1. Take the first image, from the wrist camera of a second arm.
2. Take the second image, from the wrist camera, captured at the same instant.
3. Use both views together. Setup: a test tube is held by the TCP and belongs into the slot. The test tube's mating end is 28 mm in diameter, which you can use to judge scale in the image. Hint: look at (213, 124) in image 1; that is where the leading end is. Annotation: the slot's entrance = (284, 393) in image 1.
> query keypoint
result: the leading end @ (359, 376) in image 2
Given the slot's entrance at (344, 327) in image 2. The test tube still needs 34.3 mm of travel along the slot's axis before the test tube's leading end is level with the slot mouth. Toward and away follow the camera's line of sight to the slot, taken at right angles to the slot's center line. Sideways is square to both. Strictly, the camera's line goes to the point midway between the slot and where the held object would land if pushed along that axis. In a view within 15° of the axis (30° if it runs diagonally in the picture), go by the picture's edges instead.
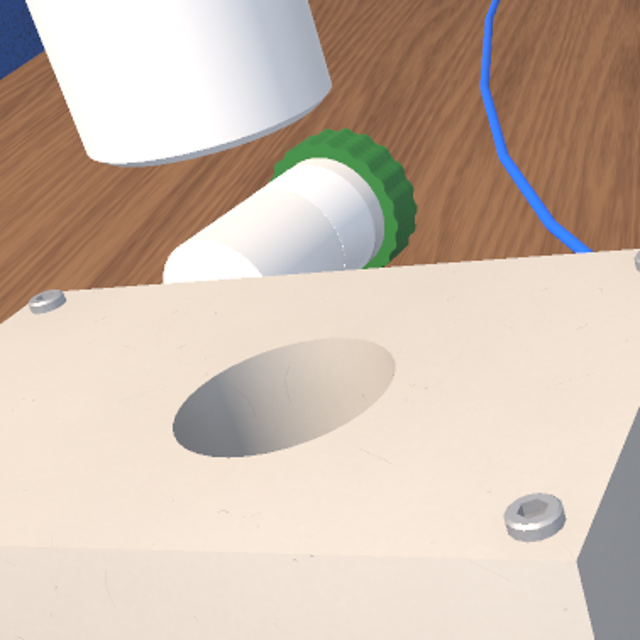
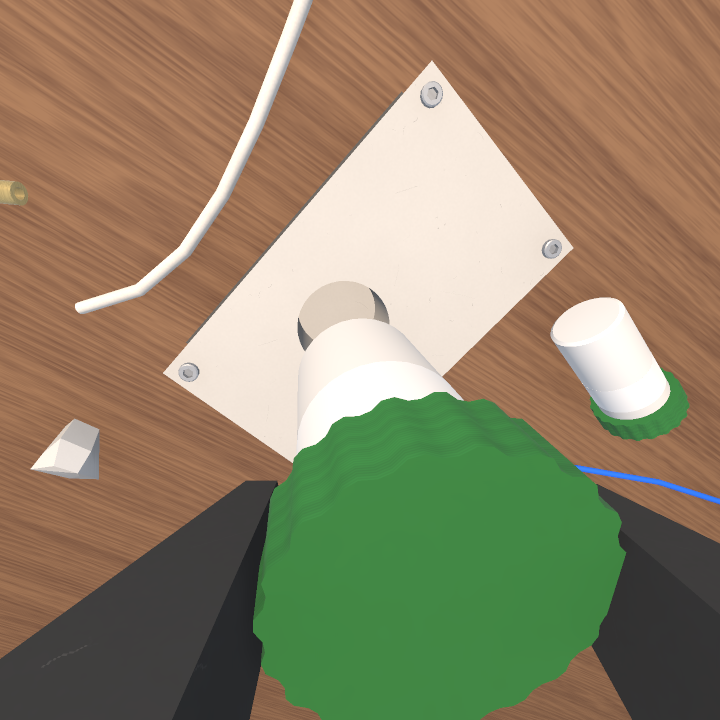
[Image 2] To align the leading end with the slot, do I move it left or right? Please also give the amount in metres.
0.001 m right
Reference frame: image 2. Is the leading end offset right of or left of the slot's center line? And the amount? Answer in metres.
0.001 m left
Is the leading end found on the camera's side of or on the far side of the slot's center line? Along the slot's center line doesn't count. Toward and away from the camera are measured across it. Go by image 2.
Far side
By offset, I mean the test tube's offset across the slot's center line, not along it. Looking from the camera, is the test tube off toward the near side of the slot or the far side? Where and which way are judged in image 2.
Far side
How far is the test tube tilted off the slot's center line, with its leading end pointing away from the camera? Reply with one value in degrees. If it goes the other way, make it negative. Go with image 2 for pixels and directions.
0
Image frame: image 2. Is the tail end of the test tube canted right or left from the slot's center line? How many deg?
0°
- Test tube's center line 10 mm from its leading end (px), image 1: (183, 35)
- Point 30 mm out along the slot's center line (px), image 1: (204, 167)
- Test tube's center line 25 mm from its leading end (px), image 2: (380, 432)
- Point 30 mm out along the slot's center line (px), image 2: (357, 360)
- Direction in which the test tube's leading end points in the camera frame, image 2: [-0.13, -0.33, 0.93]
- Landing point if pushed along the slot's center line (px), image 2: (343, 335)
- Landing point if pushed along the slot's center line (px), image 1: (303, 386)
